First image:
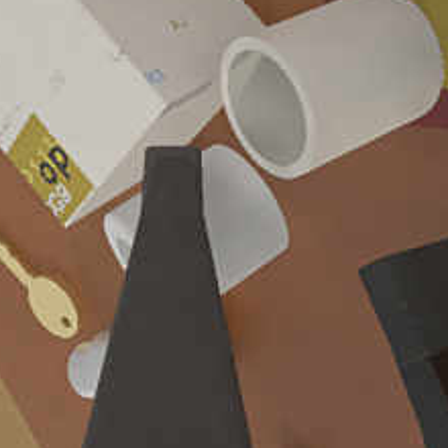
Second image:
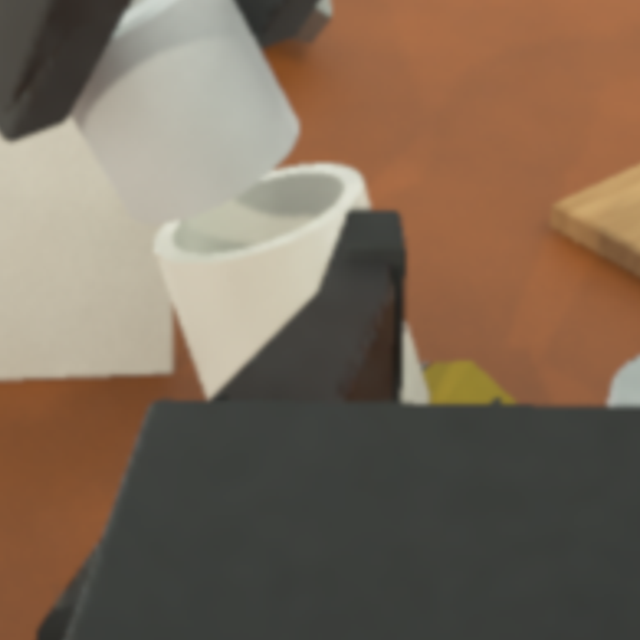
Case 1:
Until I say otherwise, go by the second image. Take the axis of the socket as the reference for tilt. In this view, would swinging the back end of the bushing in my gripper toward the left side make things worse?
Yes
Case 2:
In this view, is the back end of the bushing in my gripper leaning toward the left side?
Yes
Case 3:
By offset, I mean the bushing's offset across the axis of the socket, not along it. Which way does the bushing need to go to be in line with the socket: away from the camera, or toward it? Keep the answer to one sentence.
It needs to go away from the camera.
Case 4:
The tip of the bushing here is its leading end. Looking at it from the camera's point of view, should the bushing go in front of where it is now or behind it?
behind
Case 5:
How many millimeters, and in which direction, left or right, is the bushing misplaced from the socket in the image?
3.2 mm, left
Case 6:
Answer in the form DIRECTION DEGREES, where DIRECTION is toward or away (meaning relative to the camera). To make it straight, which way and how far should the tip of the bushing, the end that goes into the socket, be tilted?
toward 5
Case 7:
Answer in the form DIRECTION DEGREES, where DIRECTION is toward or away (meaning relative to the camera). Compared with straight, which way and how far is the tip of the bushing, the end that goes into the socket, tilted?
away 5
